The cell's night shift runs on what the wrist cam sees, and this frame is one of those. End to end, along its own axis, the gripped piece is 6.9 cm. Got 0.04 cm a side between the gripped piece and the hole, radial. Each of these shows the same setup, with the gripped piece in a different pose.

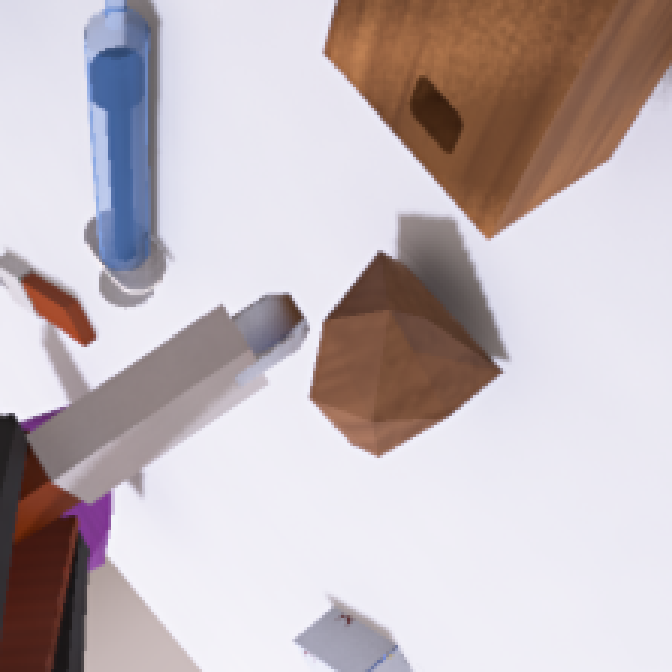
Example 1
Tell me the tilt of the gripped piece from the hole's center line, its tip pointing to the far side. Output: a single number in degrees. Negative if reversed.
-16

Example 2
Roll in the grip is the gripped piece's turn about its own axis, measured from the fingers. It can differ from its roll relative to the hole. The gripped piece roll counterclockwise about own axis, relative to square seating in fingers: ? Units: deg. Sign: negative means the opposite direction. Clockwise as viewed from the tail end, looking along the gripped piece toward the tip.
-30

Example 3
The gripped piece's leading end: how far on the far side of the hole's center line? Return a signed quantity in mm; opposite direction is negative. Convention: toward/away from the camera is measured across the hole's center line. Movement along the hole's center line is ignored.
25

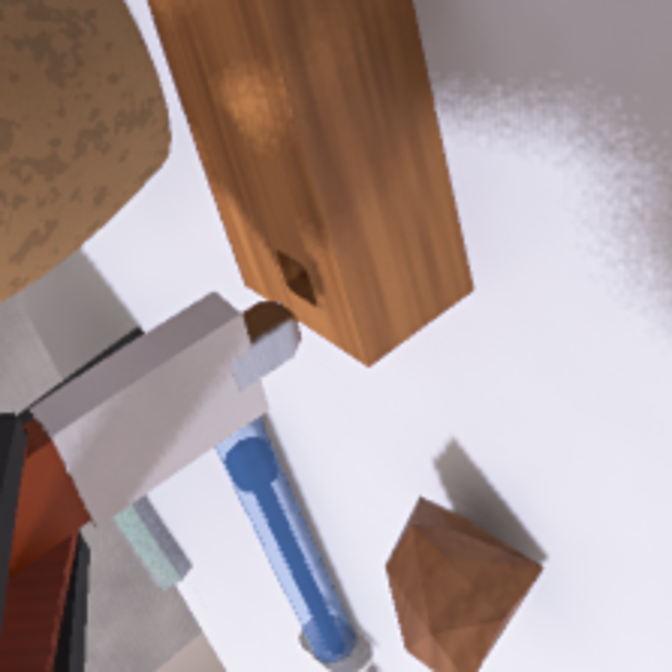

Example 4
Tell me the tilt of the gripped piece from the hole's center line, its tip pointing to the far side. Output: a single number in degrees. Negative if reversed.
0

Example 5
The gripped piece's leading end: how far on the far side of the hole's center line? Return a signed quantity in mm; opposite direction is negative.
-4

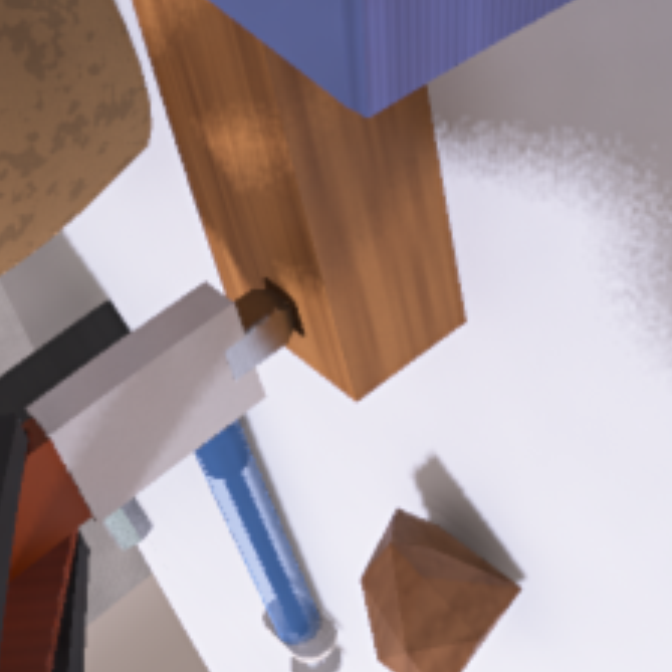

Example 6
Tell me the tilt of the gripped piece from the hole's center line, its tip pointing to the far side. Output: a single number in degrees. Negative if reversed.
0

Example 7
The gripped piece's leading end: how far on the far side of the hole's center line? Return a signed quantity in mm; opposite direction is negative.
0

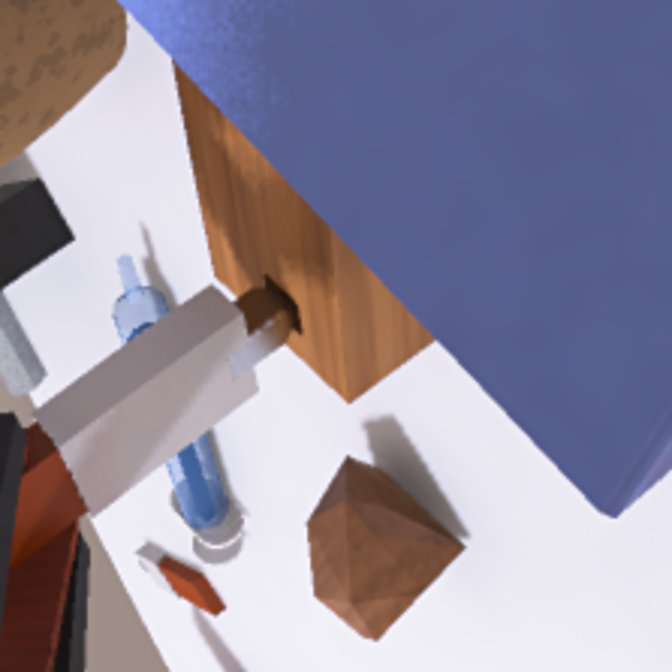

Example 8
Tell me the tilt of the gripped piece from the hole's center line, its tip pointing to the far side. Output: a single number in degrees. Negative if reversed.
0

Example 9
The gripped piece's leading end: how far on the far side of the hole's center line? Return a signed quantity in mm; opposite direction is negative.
0

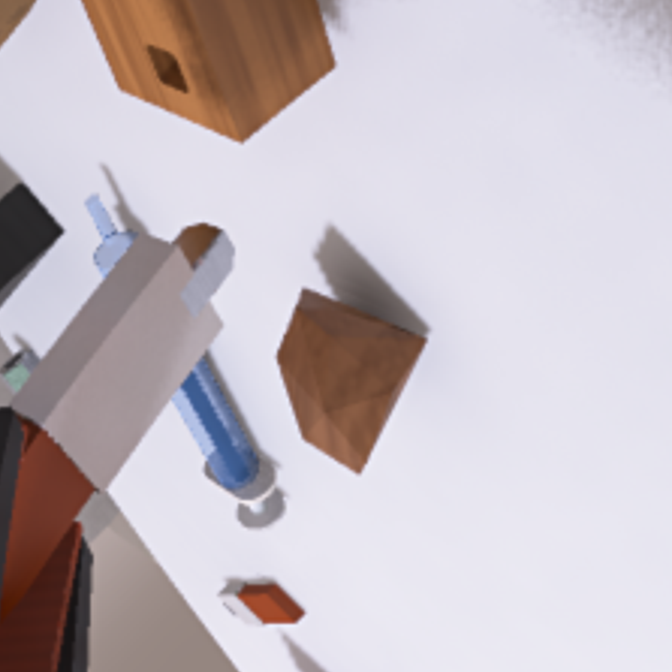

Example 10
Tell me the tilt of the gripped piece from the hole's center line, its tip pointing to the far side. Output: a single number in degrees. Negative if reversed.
3

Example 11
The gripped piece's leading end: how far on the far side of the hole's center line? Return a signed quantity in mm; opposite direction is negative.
-12

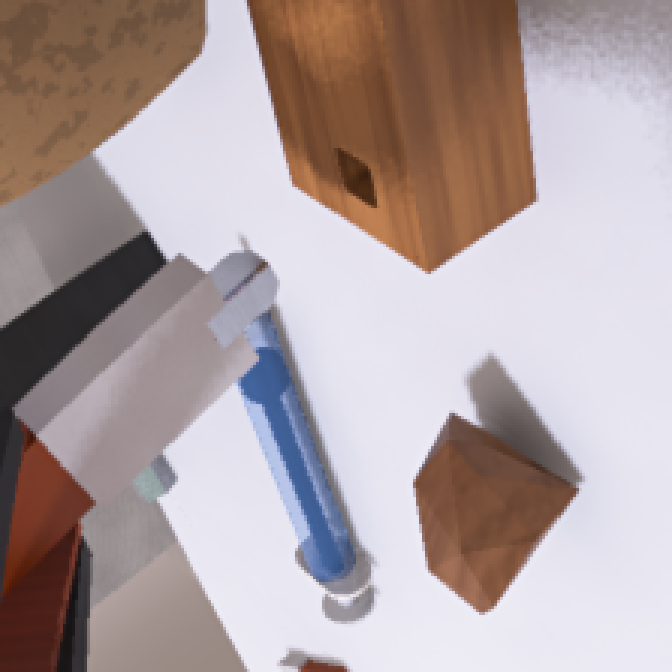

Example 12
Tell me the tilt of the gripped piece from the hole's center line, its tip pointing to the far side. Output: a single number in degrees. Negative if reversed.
-6

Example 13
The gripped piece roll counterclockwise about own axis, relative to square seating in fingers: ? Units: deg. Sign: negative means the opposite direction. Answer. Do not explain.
0

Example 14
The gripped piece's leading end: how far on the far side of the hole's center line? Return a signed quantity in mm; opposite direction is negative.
2

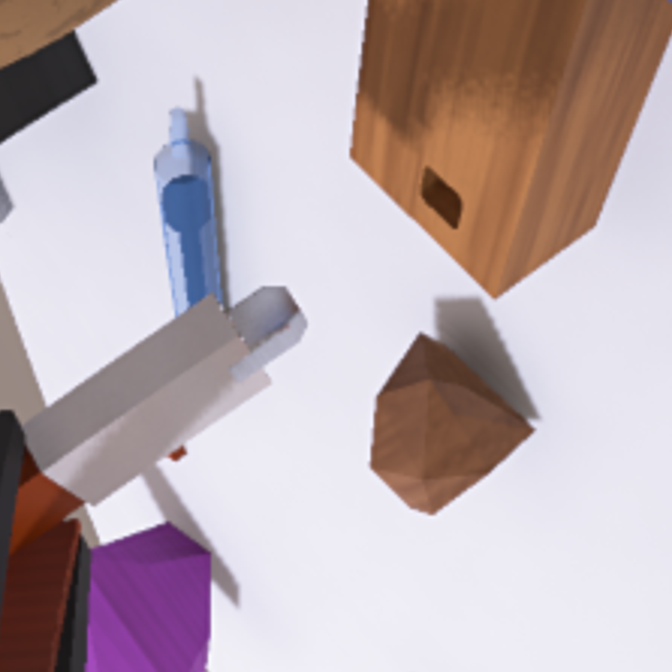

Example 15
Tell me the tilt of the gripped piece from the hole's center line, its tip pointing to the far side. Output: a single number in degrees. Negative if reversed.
-18

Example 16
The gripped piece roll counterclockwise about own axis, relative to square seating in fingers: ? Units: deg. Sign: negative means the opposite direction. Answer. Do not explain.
-22

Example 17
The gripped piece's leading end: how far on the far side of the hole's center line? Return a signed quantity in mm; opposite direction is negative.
-2

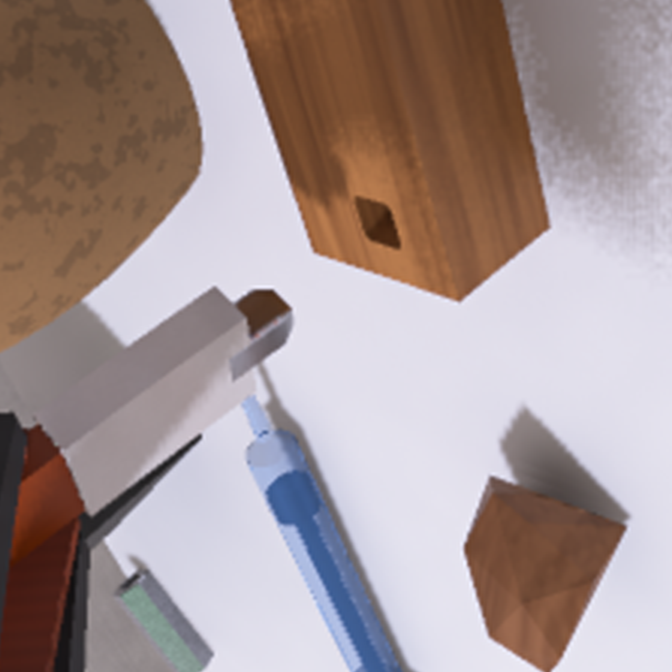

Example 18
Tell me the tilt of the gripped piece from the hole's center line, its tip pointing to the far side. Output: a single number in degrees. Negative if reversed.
-6

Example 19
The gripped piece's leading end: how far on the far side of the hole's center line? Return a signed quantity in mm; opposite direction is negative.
1
